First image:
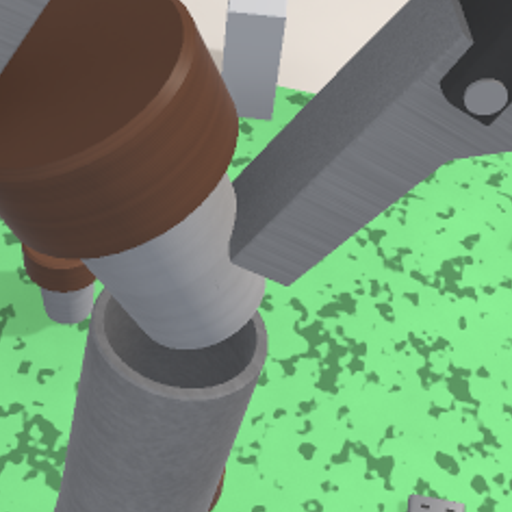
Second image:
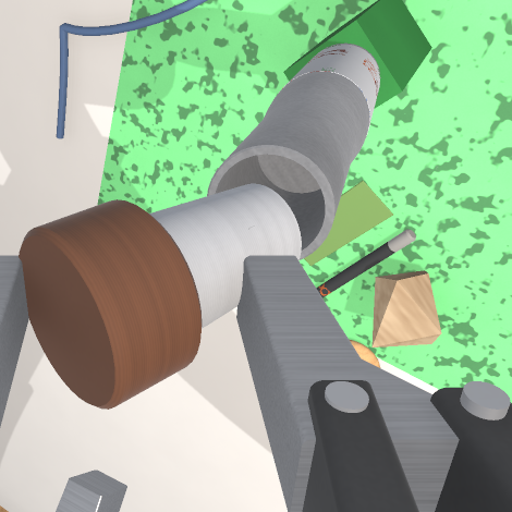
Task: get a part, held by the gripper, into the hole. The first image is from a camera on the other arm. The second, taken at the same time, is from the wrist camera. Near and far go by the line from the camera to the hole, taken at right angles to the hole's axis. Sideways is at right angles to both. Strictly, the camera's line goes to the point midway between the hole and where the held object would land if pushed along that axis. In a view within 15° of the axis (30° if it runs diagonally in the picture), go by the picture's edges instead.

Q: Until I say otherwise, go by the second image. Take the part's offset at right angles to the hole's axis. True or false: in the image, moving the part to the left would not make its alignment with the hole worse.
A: True
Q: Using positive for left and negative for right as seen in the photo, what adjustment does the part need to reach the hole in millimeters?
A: +1.3 mm
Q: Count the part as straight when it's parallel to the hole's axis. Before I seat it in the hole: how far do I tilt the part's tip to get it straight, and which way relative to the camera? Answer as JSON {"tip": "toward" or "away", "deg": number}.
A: {"tip": "away", "deg": 18}
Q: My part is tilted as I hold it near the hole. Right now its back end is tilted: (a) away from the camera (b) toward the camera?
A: a
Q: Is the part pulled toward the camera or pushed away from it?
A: pushed
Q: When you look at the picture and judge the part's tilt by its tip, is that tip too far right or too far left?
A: The tip is too far right.
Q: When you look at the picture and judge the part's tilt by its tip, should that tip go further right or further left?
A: The tip should go further left.
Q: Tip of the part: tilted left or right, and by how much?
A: Right by 27°
